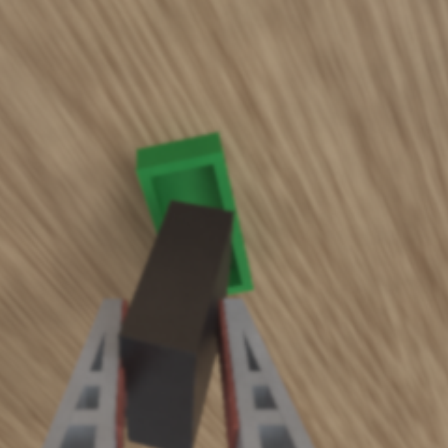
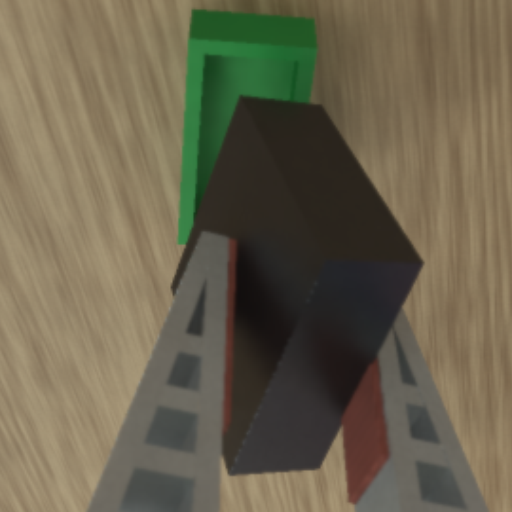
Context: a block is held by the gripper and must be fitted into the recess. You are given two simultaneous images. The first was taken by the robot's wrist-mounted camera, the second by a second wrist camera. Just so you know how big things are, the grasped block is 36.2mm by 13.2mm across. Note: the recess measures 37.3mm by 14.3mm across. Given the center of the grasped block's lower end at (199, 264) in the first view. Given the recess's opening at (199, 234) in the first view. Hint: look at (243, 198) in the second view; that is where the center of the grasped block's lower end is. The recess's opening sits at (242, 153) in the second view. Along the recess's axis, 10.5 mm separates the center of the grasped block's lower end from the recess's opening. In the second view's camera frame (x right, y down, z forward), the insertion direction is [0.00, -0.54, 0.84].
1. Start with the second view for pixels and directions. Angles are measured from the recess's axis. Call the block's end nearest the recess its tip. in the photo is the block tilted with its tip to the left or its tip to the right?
left
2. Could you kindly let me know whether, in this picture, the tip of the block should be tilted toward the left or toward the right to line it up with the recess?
The tip should be tilted toward the right.
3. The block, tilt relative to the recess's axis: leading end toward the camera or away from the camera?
Away
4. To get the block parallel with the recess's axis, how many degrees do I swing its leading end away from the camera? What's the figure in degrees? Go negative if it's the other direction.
-2
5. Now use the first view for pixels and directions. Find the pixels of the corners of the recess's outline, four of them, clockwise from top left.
(149, 177), (213, 163), (242, 285), (186, 295)
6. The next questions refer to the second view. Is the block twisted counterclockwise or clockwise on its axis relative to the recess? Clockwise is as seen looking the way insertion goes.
Clockwise
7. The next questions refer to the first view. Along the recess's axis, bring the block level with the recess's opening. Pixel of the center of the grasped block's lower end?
(197, 234)
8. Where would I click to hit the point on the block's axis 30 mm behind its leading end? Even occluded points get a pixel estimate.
(163, 384)
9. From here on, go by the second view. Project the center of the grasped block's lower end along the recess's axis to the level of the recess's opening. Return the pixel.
(244, 155)
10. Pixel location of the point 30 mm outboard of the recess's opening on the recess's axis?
(238, 296)
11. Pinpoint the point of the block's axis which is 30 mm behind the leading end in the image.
(311, 350)
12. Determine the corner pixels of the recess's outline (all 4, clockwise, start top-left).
(204, 54), (299, 61), (275, 240), (192, 234)
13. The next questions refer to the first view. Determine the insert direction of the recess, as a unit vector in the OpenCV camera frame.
[0.00, -0.54, 0.84]
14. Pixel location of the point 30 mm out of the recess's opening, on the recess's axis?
(208, 333)
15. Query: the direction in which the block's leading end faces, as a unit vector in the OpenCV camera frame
[0.28, -0.62, 0.74]
